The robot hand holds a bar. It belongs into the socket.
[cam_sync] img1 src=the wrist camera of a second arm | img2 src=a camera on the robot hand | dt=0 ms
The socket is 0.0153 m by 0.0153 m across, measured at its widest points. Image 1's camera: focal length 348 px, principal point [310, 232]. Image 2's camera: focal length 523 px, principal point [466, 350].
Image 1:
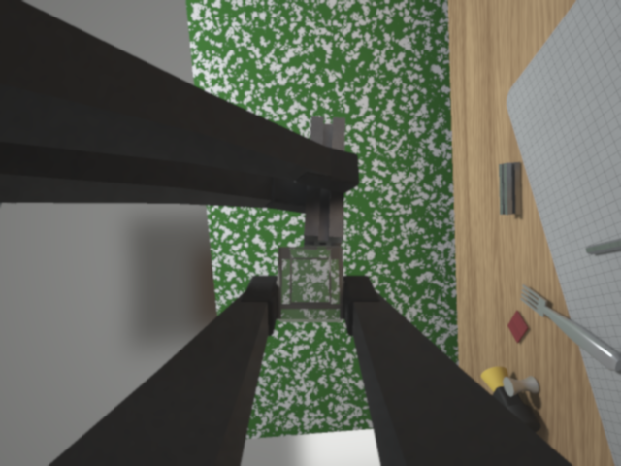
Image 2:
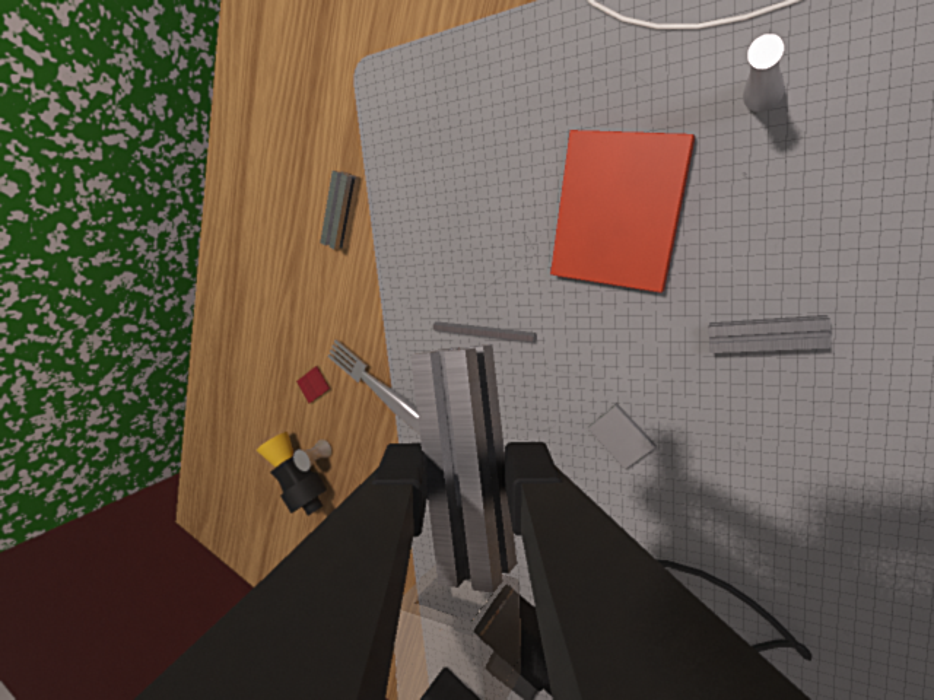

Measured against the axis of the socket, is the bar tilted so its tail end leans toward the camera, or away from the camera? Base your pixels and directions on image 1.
Away

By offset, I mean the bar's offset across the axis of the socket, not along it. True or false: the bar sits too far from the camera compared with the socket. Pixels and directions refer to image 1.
False

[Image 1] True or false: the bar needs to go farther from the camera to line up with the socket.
True

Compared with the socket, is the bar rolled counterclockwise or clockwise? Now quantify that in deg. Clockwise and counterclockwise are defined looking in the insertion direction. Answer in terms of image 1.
Counterclockwise, 1°

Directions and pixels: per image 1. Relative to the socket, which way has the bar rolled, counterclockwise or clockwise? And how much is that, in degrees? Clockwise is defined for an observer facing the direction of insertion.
Counterclockwise, 1°

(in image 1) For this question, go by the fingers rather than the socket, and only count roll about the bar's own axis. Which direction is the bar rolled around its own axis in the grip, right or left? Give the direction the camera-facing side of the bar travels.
Left

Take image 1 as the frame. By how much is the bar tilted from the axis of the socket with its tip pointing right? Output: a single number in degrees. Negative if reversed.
-3

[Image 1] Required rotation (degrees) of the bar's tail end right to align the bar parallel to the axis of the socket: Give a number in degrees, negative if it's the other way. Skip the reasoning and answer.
-3

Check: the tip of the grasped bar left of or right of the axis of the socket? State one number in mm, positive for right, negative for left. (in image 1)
5

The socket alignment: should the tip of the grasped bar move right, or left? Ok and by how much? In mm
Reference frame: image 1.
Left, 5 mm

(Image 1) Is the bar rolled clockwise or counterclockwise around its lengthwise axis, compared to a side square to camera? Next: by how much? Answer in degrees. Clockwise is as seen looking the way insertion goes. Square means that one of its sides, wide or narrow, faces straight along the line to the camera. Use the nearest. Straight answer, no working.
Counterclockwise, 2°
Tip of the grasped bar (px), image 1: [322, 243]
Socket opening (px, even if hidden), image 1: [310, 253]
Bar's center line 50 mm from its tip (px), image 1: [326, 141]
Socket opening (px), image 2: [457, 592]
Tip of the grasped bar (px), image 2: [478, 573]
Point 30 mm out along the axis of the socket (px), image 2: [453, 477]
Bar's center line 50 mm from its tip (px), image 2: [455, 378]
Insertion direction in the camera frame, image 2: [0.03, 0.99, 0.15]
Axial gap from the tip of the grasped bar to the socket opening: 3 mm
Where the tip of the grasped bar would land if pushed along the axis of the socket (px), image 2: [478, 585]
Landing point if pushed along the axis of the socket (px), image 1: [322, 251]

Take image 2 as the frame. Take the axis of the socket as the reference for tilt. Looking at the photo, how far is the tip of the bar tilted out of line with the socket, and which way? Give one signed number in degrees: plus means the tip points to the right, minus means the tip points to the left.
5°
